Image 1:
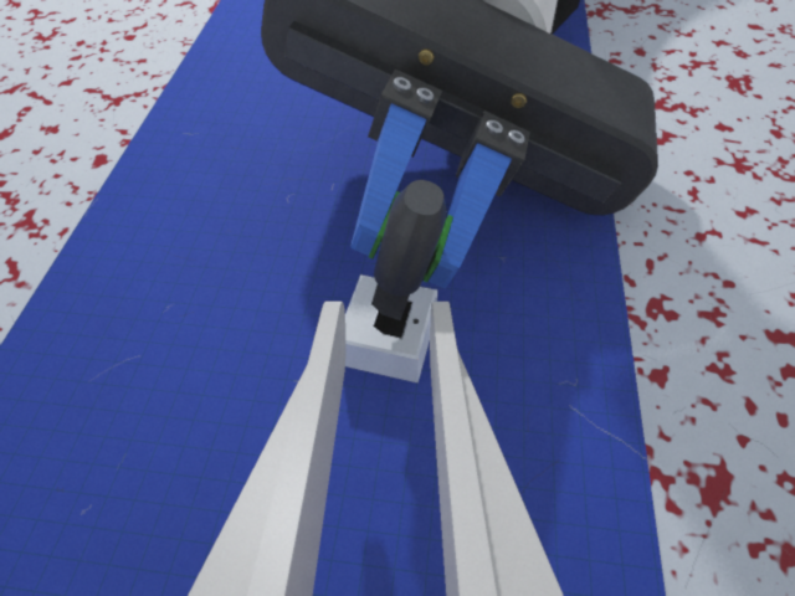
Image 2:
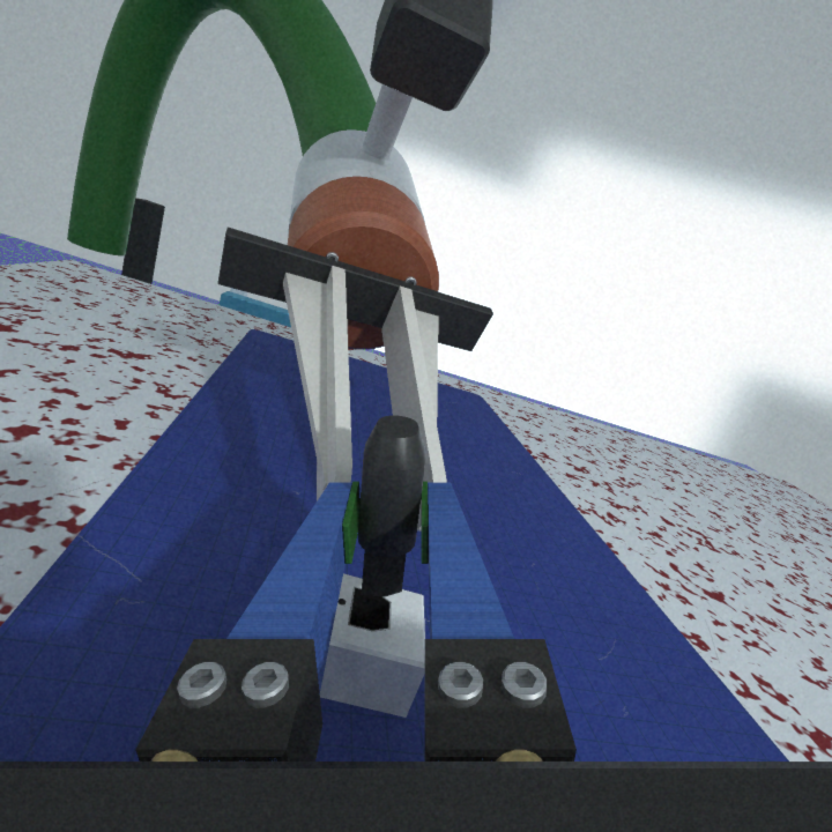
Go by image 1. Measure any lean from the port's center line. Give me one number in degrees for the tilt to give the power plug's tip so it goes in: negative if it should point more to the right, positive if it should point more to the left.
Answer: -13.5°
